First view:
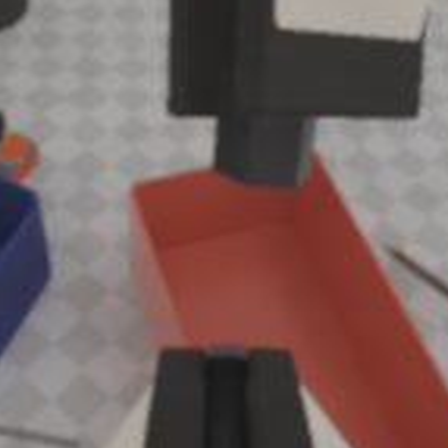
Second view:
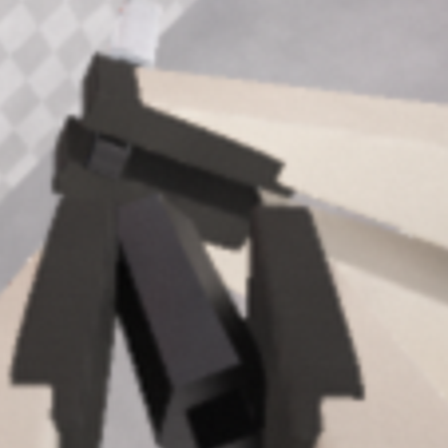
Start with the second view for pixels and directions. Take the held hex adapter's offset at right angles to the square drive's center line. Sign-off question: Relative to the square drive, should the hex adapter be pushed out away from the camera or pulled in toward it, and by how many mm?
Out away from the camera, 2.7 mm
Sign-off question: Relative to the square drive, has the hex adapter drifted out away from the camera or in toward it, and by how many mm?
In toward the camera, 2.7 mm
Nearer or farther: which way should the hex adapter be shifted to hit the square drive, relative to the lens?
Farther
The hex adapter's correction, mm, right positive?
-8.0 mm
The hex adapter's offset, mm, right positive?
8.0 mm
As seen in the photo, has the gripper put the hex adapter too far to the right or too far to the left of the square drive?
It has put it too far to the right.
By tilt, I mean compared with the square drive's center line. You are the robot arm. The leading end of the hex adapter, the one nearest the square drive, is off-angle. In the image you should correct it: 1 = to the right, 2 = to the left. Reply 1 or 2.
1
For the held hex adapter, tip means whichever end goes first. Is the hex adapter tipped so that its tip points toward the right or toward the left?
Its tip points toward the left.
